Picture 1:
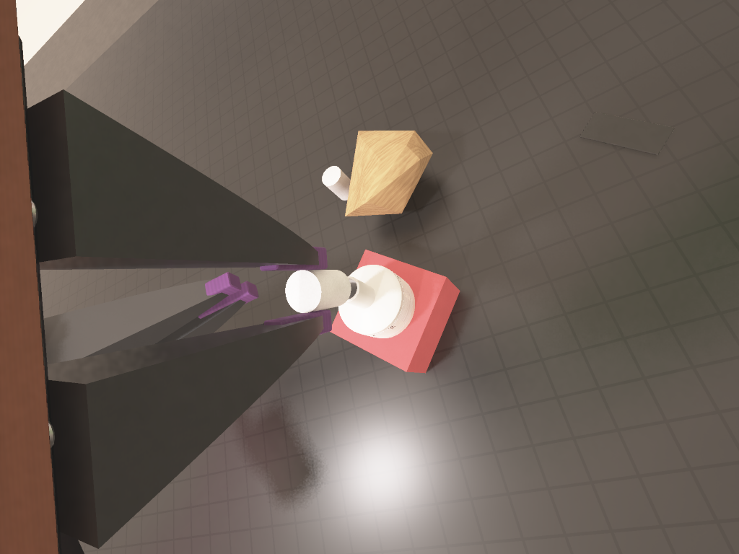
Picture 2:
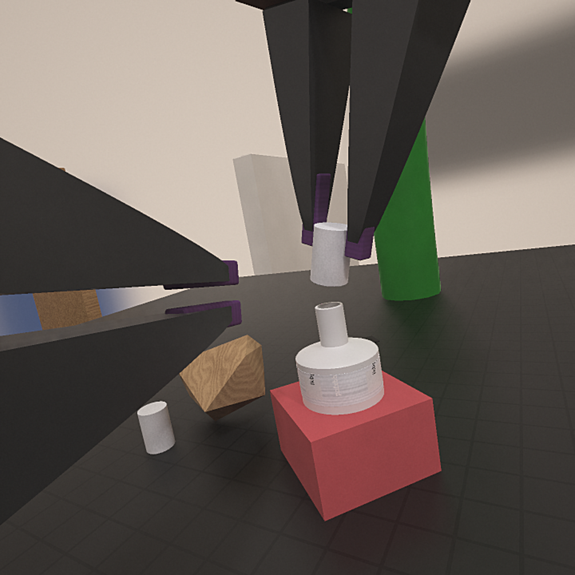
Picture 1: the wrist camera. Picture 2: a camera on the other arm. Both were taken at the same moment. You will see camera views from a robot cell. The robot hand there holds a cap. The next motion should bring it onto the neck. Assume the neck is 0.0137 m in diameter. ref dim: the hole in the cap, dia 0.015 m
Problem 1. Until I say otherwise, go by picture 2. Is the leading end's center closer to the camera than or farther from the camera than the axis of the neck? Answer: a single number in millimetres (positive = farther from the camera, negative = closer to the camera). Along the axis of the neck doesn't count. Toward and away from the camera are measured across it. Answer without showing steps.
-1.6

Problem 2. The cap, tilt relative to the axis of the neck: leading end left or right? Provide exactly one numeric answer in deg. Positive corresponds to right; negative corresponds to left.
-13

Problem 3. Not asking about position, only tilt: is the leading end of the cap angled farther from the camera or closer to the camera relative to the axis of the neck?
farther

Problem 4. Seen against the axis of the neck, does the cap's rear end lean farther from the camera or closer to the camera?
closer

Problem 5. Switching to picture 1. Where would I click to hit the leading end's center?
(334, 288)

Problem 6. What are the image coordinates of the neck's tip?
(347, 288)

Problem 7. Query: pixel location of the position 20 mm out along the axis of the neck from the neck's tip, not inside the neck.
(326, 279)

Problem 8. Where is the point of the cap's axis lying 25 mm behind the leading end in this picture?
(304, 291)

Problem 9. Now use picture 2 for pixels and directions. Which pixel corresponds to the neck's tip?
(328, 305)

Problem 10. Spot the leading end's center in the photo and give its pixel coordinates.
(328, 280)

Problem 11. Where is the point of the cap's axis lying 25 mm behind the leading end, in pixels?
(333, 228)

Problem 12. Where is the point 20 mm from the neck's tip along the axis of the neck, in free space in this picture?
(322, 265)

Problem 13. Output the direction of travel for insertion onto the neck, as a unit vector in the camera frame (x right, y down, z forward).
[0.17, 0.97, 0.15]

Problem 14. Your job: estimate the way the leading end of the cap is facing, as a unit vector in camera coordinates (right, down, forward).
[-0.05, 0.94, 0.34]

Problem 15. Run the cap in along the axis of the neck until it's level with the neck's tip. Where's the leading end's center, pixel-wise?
(332, 305)

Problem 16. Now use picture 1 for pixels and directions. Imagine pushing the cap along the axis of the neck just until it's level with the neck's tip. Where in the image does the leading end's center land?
(347, 293)

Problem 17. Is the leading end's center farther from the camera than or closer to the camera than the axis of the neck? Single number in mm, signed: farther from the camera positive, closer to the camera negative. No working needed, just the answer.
-1.2
